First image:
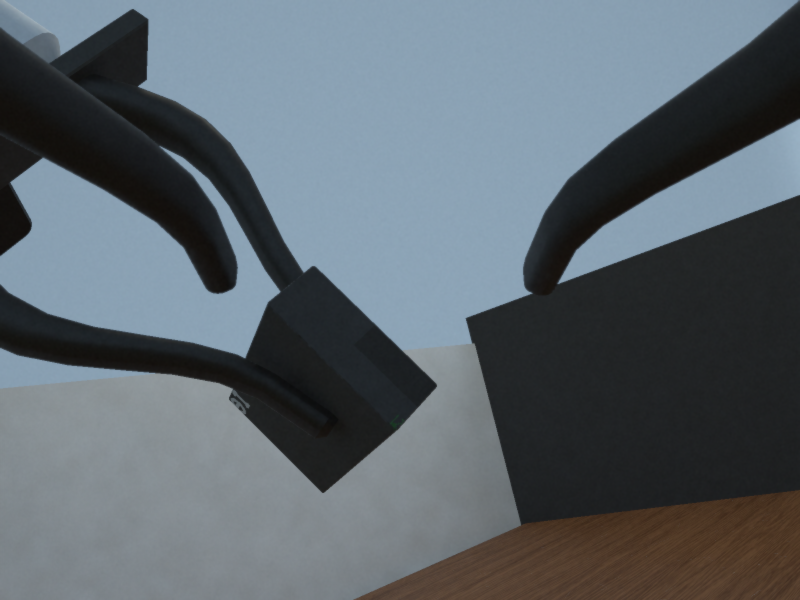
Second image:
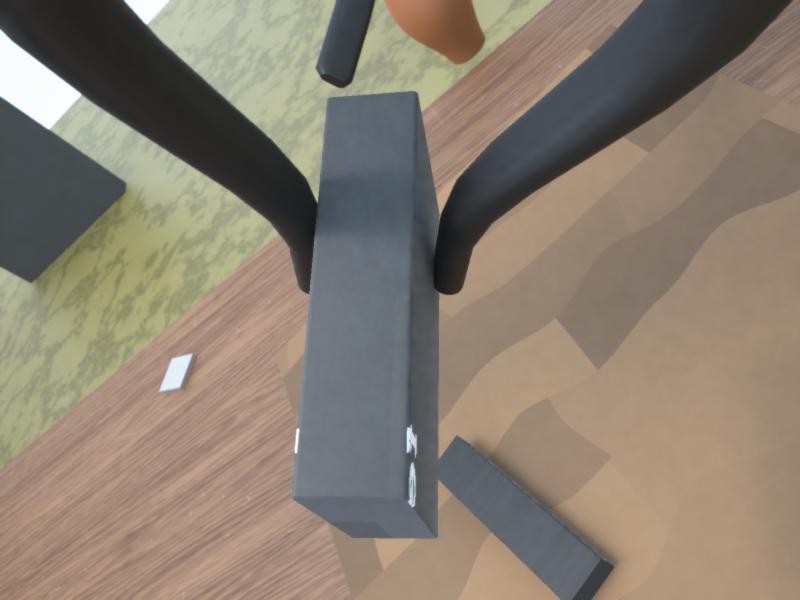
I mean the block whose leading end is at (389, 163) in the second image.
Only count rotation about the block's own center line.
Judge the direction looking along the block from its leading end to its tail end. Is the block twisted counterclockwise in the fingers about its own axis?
No

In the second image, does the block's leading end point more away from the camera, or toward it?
Away

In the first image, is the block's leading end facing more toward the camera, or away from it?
Toward
